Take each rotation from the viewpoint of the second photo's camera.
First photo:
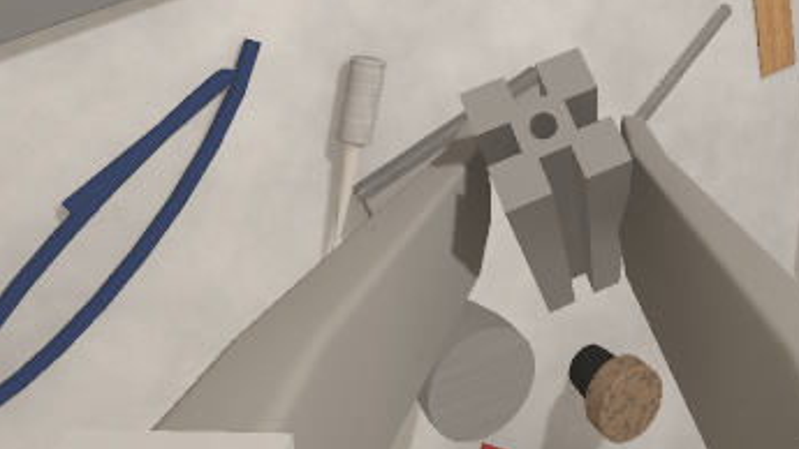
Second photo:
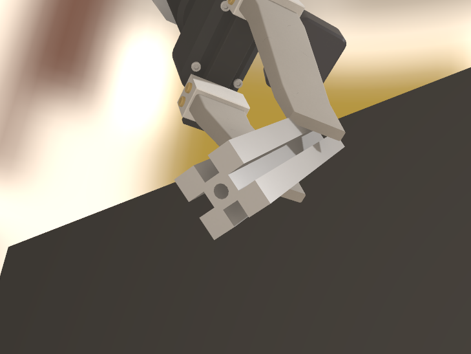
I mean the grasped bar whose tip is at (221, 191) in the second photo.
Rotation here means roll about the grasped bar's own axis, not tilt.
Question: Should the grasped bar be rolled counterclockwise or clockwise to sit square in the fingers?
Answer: counterclockwise

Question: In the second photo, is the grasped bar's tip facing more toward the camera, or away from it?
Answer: toward

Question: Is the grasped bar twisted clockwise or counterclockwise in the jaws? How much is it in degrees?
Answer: 23.4° clockwise
